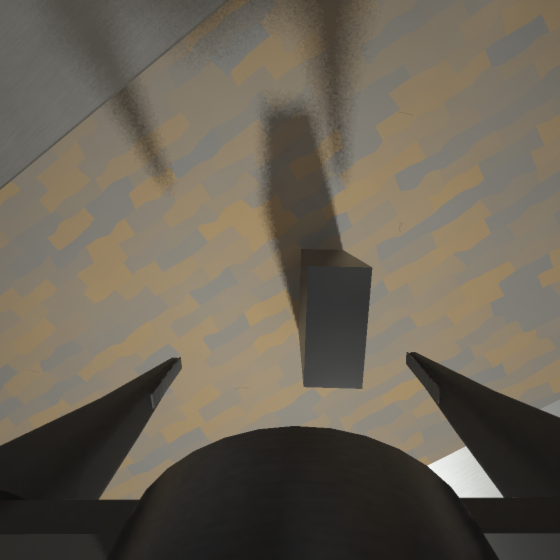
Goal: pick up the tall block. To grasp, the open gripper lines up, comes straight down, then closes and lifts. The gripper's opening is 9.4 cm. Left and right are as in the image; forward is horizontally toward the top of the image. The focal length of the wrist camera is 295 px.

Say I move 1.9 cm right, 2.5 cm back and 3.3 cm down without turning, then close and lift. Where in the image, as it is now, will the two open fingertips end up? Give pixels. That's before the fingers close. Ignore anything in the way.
(239, 376) and (412, 372)

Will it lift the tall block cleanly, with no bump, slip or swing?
No

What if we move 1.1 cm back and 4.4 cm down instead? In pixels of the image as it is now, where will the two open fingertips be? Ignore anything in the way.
(209, 342) and (373, 338)

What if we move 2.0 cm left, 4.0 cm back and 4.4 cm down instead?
(178, 387) and (336, 384)

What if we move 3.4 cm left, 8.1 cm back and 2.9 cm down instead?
(150, 465) and (313, 464)

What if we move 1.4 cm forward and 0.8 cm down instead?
(185, 325) and (401, 319)
